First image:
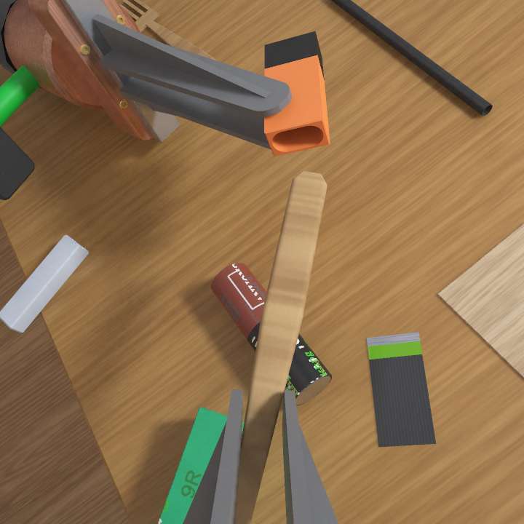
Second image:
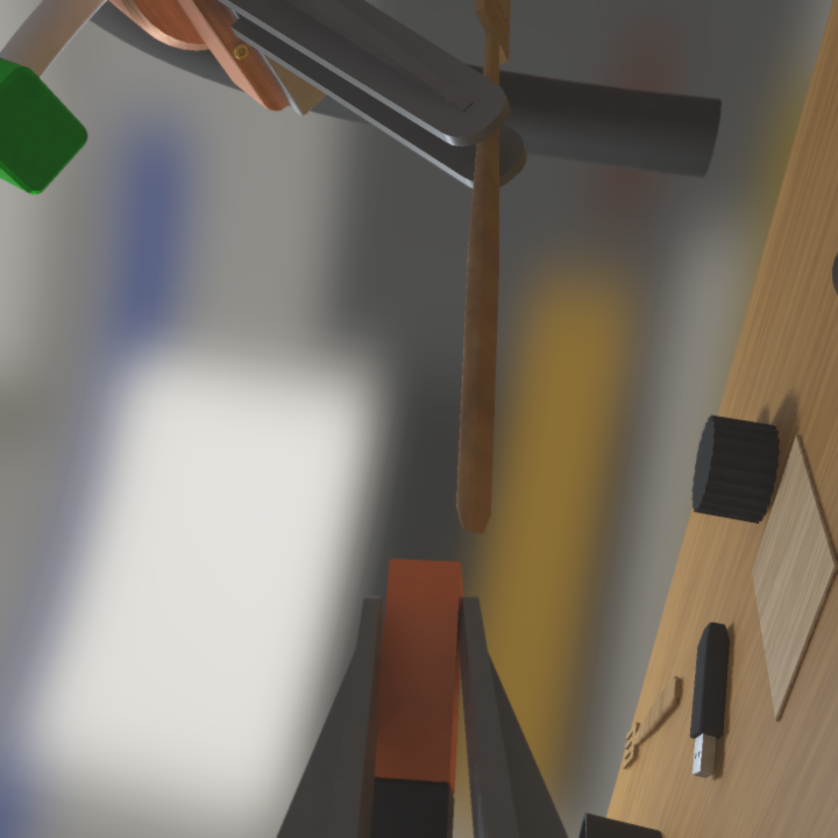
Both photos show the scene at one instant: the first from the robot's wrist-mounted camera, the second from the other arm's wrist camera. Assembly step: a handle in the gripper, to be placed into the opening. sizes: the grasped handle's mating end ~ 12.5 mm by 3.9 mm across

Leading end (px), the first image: (311, 174)
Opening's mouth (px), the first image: (297, 139)
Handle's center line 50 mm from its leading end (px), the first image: (286, 297)
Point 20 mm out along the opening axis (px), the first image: (299, 180)
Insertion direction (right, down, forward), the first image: [0.00, -0.83, 0.56]
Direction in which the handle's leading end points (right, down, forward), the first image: [0.20, -0.85, 0.49]
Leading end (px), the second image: (473, 530)
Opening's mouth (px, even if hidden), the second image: (429, 578)
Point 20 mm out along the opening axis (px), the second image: (435, 480)
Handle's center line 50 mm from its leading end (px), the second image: (482, 294)
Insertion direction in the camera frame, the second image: [-0.07, 0.88, -0.47]
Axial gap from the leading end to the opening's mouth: 11 mm
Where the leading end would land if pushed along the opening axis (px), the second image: (470, 584)
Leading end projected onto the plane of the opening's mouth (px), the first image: (310, 152)

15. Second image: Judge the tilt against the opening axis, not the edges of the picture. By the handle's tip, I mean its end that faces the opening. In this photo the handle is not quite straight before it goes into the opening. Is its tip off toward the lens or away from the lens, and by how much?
Away from the lens, 12°

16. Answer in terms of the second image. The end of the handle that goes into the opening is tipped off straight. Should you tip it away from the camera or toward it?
toward

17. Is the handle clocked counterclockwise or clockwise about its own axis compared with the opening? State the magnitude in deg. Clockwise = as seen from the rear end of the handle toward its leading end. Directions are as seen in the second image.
Clockwise, 18°

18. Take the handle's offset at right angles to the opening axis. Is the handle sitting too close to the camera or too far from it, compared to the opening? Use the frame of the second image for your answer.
Too far

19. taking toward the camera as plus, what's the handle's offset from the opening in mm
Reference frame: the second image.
-2 mm

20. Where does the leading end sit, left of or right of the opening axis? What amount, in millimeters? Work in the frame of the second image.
Right, 8 mm

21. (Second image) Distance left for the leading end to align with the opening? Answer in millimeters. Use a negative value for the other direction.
+8

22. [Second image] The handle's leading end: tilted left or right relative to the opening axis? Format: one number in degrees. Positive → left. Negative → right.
-1

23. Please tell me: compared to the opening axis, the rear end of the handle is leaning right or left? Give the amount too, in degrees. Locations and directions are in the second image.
Left, 1°

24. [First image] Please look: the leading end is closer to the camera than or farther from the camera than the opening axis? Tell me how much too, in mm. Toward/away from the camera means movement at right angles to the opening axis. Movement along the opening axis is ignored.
Farther, 7 mm

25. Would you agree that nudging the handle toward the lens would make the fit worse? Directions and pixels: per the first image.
No
